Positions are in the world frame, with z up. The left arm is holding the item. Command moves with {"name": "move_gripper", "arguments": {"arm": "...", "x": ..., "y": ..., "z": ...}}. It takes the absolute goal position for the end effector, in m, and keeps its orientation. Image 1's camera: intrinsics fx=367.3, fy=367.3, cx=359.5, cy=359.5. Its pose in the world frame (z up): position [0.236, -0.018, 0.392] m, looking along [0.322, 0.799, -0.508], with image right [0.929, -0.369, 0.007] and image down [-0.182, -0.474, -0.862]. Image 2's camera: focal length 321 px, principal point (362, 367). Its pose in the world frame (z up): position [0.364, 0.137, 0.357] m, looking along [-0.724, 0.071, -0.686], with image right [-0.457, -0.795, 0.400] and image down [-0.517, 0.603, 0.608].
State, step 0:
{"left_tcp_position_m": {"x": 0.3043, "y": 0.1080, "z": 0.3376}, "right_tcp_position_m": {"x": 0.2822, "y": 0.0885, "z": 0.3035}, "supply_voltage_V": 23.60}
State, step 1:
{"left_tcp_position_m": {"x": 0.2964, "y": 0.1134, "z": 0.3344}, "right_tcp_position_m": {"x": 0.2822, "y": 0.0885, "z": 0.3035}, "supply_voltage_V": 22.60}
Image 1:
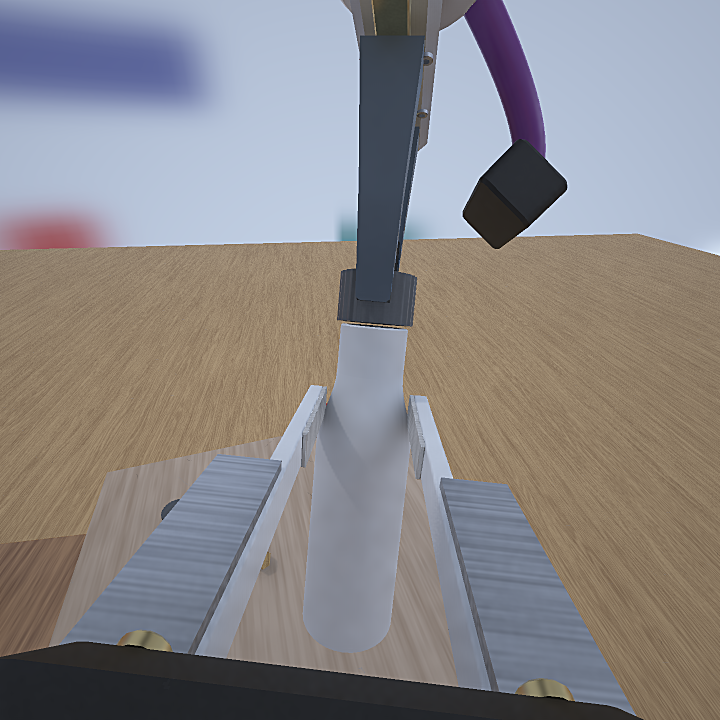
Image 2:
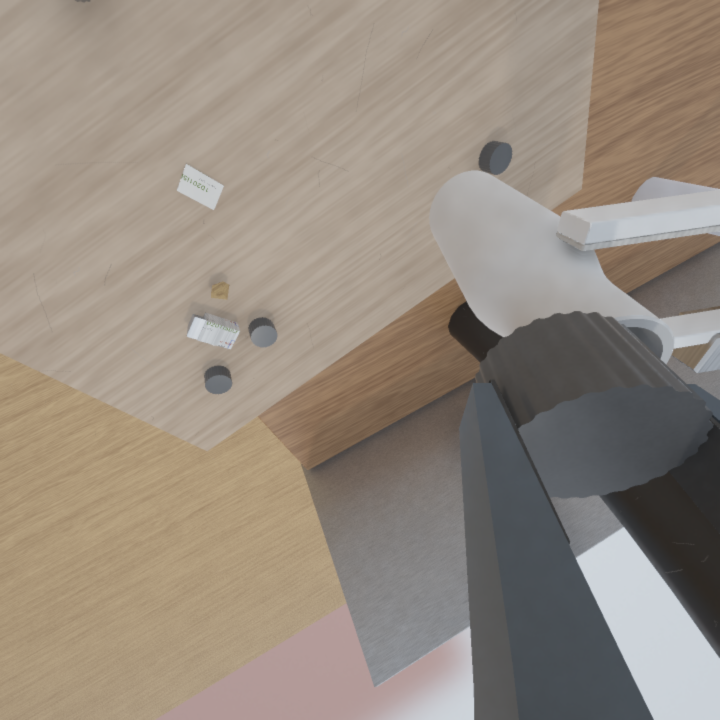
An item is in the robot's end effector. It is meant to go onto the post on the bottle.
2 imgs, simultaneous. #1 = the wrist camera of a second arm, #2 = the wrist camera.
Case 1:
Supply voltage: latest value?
22.60 V
